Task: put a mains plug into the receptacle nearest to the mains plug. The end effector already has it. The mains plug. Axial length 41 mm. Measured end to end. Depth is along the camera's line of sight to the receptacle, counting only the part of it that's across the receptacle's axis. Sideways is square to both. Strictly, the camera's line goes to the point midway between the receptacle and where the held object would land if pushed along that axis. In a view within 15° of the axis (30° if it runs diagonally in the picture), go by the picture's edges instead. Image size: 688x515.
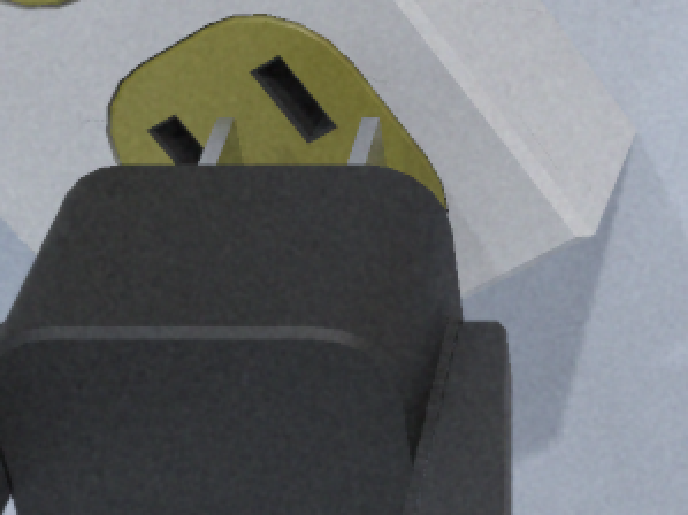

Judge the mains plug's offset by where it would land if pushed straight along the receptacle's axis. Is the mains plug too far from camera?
No

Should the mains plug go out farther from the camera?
Yes

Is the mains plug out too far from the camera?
No

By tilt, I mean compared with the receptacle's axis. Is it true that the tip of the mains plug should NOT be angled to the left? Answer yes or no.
yes

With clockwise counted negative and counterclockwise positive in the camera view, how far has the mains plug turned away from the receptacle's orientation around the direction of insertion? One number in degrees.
-32°

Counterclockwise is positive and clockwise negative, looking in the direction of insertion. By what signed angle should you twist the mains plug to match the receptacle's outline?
+32°

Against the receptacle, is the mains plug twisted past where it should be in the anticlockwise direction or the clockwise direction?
clockwise

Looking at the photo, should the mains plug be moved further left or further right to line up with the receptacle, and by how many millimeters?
Further left, 3.6 mm

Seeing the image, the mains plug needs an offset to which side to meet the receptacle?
The left
